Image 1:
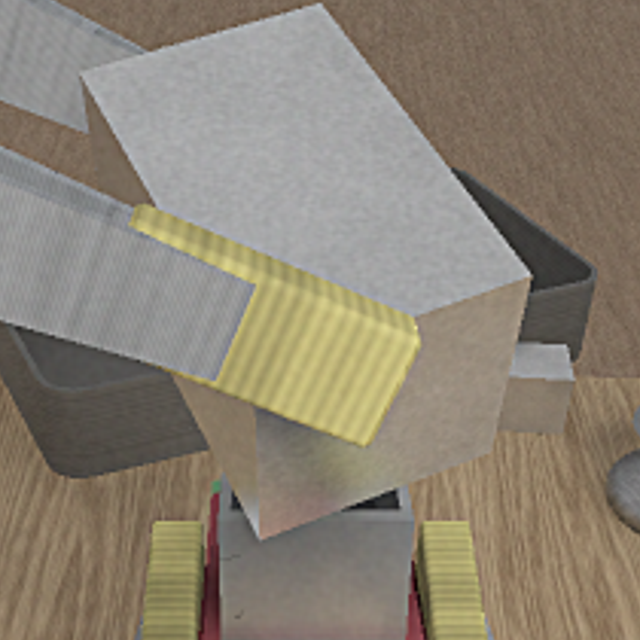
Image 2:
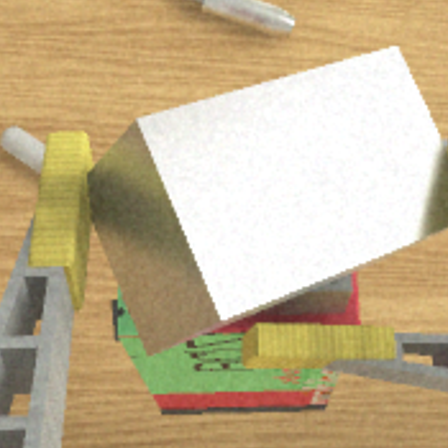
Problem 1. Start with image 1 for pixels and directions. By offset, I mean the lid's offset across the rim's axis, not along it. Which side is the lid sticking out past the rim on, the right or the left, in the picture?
left
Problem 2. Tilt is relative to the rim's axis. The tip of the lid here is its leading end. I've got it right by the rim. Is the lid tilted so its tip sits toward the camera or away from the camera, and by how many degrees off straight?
Tip away from the camera, 26°
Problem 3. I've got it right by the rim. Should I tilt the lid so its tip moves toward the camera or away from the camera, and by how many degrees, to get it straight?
Tip toward the camera, 26°
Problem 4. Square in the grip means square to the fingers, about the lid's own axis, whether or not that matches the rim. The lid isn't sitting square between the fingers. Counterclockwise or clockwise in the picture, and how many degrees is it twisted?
Counterclockwise, 24°
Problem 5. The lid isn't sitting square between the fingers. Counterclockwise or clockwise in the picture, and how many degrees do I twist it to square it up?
Clockwise, 24°
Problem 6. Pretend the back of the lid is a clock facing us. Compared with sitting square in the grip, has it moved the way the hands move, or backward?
It has moved backward, 24°.
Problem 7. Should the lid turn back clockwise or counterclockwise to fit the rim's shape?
clockwise
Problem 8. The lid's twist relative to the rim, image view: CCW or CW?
CCW
